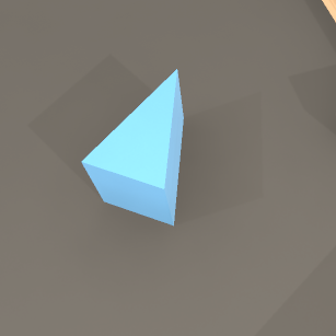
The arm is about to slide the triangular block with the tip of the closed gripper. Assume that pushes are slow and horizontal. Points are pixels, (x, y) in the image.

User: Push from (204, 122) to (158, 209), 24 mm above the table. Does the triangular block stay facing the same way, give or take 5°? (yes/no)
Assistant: no
